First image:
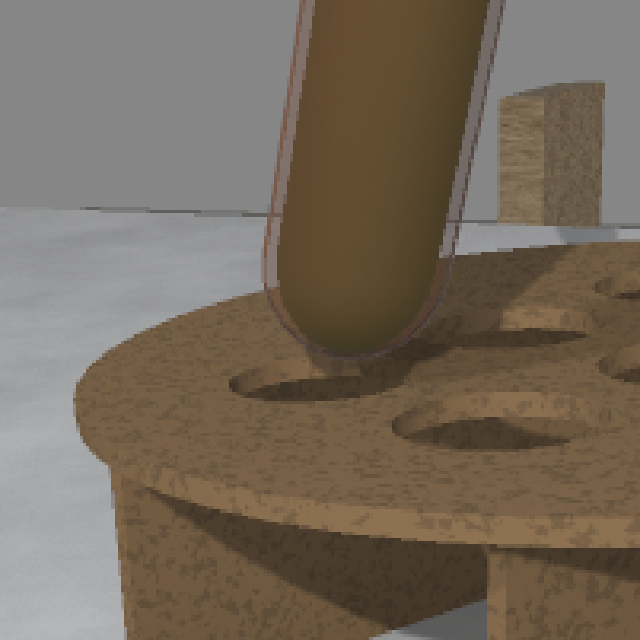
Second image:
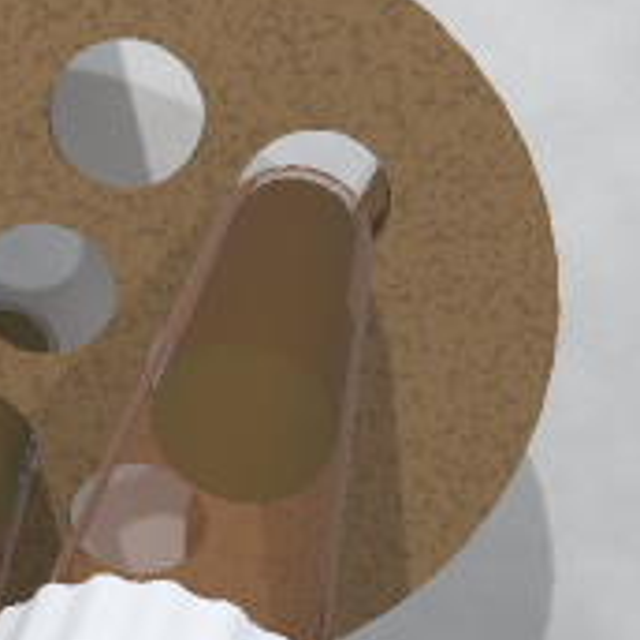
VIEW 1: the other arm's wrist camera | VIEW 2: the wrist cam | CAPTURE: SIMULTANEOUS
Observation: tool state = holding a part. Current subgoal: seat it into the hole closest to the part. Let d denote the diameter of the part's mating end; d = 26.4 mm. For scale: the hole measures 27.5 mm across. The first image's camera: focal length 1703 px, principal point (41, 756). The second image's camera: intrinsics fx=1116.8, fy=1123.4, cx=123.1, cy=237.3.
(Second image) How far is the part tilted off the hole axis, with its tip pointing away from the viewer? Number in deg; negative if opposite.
-0.6

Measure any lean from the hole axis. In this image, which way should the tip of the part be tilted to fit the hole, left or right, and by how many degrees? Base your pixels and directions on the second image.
Left, 11.7 degrees
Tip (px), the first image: (339, 354)
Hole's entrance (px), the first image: (322, 377)
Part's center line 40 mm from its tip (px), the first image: (391, 59)
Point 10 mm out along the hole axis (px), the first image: (320, 307)
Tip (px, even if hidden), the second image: (300, 216)
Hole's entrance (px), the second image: (312, 206)
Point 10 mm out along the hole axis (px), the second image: (318, 223)
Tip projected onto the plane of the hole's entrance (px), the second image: (298, 210)
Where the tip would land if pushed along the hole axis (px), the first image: (340, 376)

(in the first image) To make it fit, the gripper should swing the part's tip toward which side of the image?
Right

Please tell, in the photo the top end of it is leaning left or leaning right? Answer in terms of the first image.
right

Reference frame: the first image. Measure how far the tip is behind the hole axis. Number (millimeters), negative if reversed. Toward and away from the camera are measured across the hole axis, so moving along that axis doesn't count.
0
